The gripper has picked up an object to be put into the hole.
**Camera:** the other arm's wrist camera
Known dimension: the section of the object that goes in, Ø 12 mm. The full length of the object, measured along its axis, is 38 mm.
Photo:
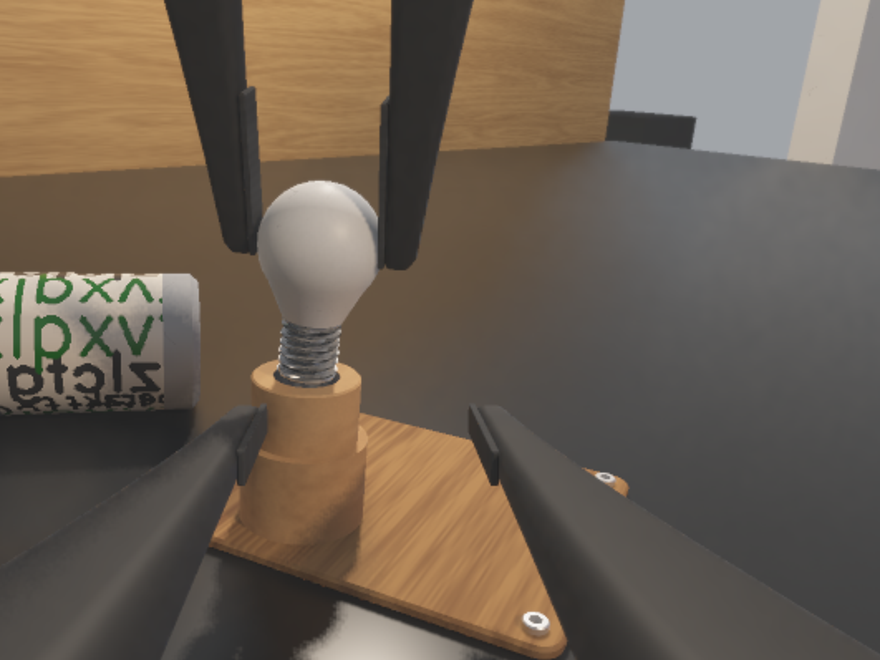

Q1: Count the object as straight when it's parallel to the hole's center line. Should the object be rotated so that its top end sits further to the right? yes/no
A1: no
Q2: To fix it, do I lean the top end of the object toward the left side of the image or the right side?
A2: Left side
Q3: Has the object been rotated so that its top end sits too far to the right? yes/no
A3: yes
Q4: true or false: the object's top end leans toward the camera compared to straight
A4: true
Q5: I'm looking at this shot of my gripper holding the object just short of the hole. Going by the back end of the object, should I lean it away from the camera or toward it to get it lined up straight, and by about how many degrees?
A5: Away from the camera, 4°
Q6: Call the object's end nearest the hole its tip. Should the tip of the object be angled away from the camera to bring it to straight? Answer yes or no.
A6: no
